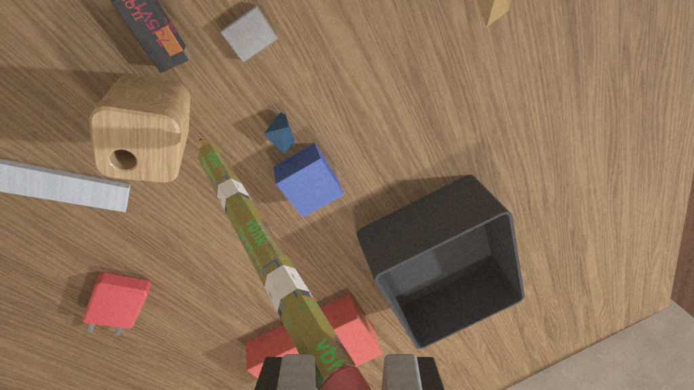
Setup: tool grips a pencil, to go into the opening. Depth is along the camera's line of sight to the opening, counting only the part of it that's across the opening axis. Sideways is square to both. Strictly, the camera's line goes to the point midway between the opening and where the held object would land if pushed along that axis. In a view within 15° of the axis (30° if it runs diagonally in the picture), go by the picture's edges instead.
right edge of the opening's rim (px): [135, 164]
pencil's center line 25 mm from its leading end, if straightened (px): [195, 165]
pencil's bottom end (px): [200, 139]
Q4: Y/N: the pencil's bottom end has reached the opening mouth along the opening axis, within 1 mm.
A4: yes
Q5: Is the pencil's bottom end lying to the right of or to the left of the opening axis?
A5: right
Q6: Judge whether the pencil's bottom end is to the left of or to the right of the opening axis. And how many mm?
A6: 27.6 mm right
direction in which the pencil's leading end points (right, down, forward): [-0.52, -0.54, 0.67]
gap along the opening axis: 0.3 mm
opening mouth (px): [122, 160]
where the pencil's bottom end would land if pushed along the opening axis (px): [200, 138]
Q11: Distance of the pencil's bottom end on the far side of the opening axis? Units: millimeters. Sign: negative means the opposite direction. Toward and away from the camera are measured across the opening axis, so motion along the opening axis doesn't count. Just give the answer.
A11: -24.2
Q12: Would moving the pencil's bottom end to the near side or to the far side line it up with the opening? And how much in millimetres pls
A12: 24.2 mm to the far side
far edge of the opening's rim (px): [120, 169]
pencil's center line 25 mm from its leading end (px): [214, 163]
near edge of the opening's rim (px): [125, 151]
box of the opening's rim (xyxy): [109, 150, 136, 170]
